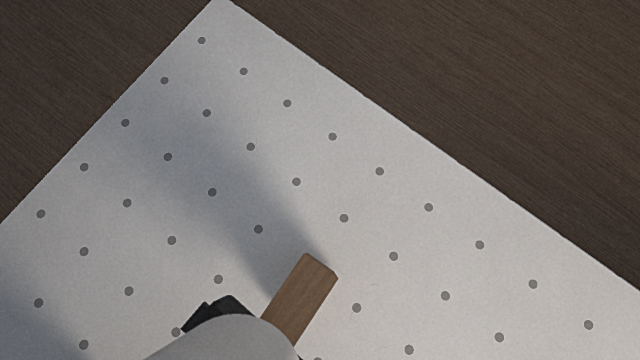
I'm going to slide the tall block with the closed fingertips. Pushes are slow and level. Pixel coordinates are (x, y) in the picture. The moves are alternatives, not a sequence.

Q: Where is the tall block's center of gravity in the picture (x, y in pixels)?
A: (301, 293)

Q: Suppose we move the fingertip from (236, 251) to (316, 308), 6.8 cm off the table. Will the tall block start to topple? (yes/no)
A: yes

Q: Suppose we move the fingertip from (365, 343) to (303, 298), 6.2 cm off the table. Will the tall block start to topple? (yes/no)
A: yes
